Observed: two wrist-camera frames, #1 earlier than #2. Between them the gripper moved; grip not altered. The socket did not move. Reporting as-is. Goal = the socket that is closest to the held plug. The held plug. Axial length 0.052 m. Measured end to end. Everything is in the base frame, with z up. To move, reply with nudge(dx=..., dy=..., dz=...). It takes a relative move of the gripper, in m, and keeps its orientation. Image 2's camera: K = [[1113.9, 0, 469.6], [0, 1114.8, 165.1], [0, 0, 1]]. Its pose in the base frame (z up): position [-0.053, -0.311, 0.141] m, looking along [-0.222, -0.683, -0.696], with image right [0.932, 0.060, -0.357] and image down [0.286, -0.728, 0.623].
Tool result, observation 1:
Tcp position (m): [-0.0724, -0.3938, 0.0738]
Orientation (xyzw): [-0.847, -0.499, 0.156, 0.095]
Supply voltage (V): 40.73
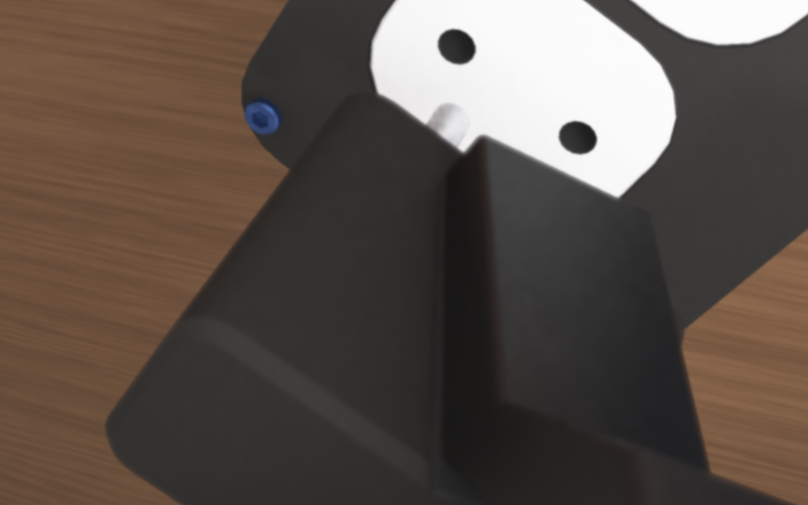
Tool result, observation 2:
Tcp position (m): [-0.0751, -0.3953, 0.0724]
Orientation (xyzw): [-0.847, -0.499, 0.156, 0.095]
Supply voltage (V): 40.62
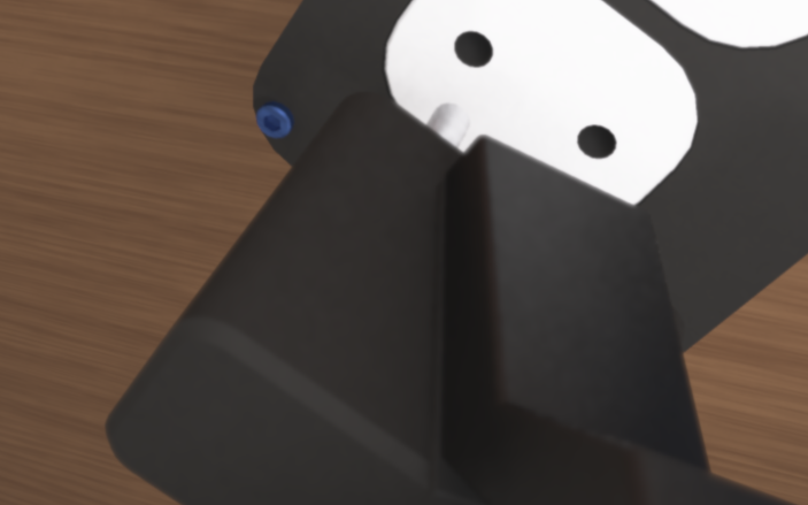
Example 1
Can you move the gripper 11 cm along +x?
nudge(dx=0.1100, dy=0.0000, dz=0.0000)
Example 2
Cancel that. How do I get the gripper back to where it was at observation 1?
nudge(dx=0.0027, dy=0.0015, dz=0.0014)
